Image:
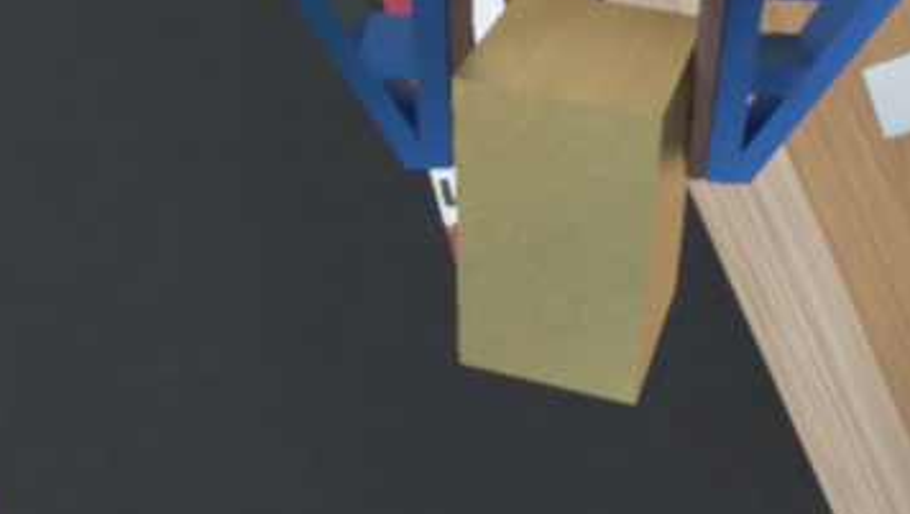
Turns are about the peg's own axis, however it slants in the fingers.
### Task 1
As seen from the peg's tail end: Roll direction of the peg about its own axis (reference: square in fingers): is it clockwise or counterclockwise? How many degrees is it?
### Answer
clockwise, 15°
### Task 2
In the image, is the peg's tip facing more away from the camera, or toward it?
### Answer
away
